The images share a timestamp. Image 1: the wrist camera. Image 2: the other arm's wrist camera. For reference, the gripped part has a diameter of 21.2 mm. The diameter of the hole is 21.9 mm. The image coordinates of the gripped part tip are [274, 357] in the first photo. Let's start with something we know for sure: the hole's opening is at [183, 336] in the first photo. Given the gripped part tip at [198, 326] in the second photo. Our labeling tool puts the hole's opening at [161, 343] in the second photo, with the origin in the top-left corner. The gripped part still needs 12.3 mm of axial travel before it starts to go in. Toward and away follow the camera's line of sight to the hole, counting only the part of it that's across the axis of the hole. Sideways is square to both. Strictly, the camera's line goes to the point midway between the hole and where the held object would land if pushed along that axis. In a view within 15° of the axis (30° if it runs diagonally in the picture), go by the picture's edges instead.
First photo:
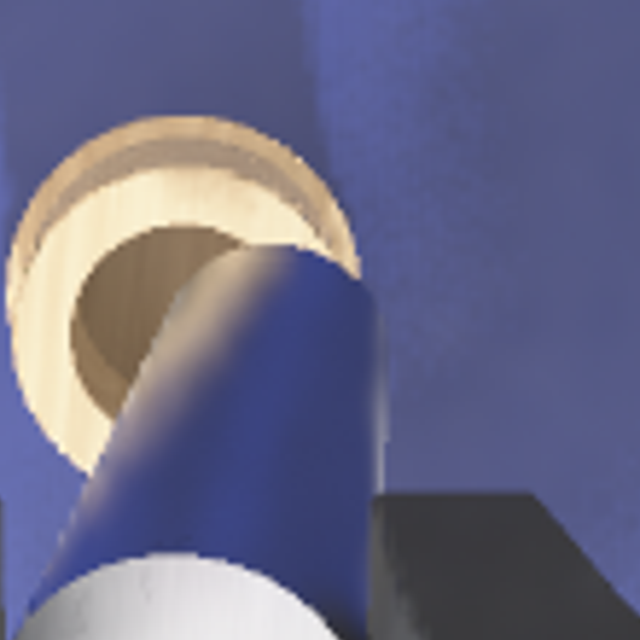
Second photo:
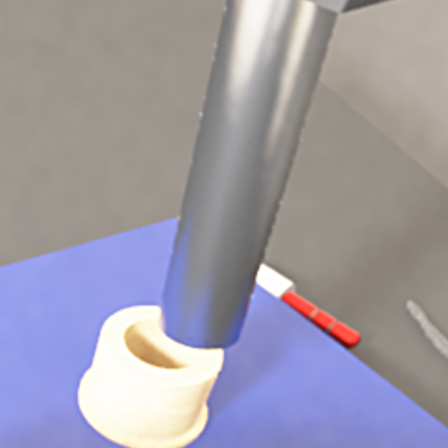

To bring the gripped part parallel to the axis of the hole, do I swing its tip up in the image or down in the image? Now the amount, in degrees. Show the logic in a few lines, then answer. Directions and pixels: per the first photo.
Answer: Tip at [274, 357]
50 mm back along its center line: [236, 507]
If it were straight, that would be at [297, 500]
The difference has a component of 7.0 px down in the image
At about 13.23 px/mm, that's 7.0 / 13.23 = 0.5 mm
Its tail end leans asin(0.5 / 50) = 1° that way, so its tip points up in the image
=> down, 1°
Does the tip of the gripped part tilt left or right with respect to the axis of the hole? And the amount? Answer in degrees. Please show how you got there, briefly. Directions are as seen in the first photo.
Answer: Tip at [274, 357]
50 mm back along its center line: [236, 507]
If it were straight, that would be at [297, 500]
The difference has a component of 60.9 px left
At about 13.74 px/mm, that's 60.9 / 13.74 = 4.4 mm
Its tail end leans asin(4.4 / 50) = 5° that way, so its tip points right
=> right, 5°
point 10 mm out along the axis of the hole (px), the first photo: [183, 357]
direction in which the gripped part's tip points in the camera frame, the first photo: [0.09, -0.16, 0.98]
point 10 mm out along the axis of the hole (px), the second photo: [171, 316]
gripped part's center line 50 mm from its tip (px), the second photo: [244, 146]
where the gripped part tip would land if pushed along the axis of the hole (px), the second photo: [185, 360]
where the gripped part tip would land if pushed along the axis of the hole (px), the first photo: [270, 330]
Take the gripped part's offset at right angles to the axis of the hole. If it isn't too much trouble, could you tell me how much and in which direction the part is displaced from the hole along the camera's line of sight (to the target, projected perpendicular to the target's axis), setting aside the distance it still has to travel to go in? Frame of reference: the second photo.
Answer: 4.0 mm toward the camera
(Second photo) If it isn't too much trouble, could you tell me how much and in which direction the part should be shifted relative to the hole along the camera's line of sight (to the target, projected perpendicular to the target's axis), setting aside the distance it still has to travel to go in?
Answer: 4.0 mm away from the camera
